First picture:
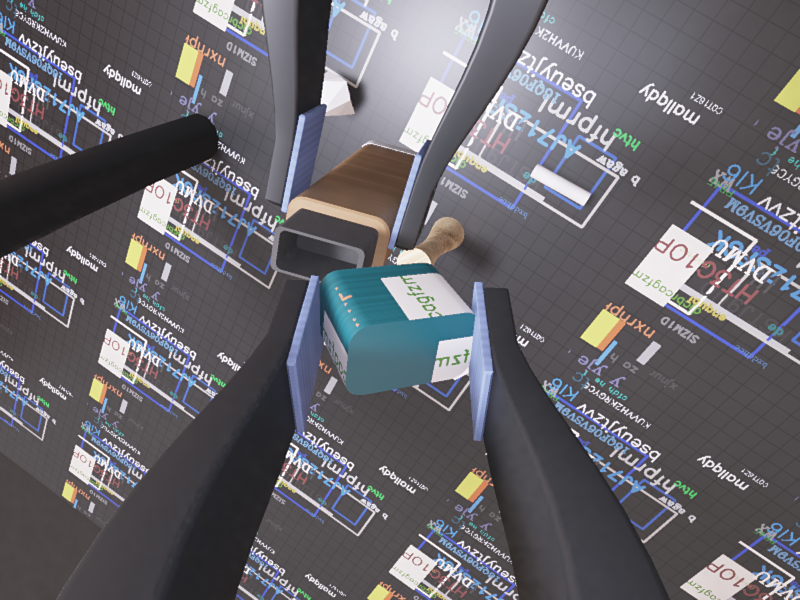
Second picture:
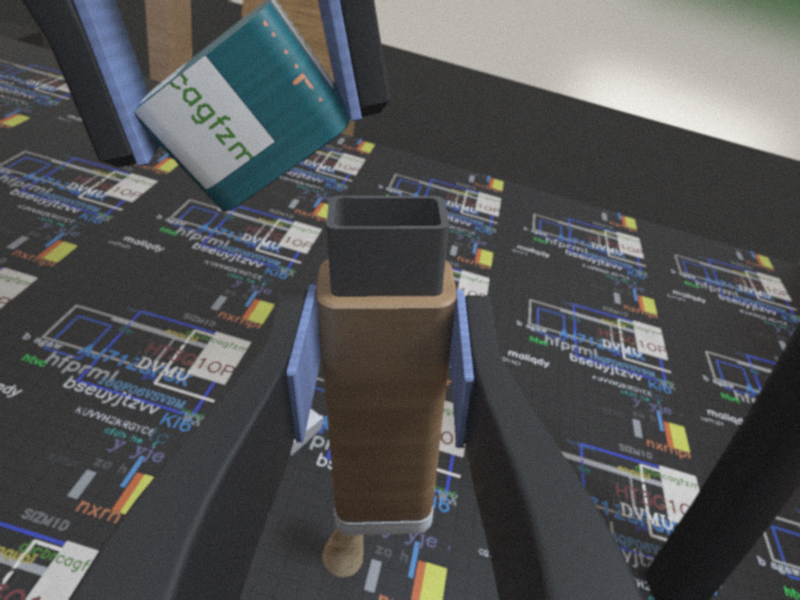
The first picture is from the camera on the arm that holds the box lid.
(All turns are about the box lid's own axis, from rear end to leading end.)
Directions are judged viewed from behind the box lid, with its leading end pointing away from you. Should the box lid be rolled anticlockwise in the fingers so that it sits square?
Yes

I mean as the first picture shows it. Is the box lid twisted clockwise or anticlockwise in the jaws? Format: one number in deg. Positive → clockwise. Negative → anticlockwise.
6.4

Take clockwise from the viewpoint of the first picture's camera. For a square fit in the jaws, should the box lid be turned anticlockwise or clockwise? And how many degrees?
6.4° anticlockwise
